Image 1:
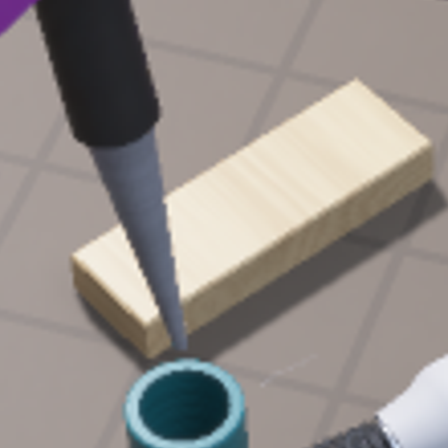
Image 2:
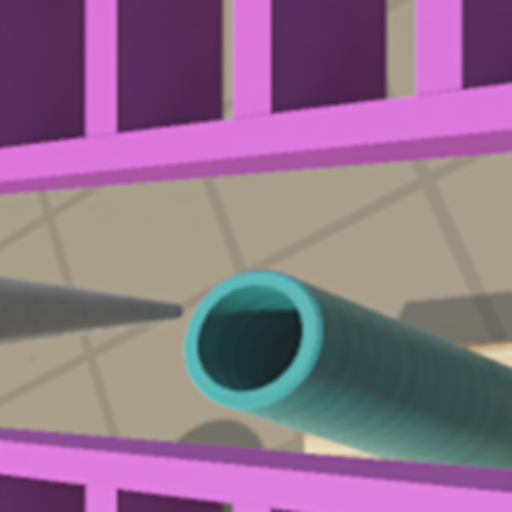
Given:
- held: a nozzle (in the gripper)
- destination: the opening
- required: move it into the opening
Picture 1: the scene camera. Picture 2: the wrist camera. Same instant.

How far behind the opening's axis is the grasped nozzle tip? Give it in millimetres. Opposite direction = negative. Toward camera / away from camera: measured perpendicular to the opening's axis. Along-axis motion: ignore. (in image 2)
0.4

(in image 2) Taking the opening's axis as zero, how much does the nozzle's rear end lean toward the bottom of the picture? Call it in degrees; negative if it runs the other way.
13

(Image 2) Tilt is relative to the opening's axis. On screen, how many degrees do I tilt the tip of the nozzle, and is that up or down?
13°, down
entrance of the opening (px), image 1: (184,405)
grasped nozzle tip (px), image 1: (180,346)
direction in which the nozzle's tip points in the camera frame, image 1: [0.16, 0.79, 0.60]
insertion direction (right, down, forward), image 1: [0.00, 0.68, 0.73]
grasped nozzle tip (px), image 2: (175,311)
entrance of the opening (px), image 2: (248,338)
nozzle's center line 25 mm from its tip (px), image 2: (22,311)
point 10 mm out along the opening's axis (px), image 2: (195,318)
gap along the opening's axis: 13.1 mm
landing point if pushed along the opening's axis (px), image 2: (245,337)
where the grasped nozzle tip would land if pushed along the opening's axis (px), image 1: (186,404)
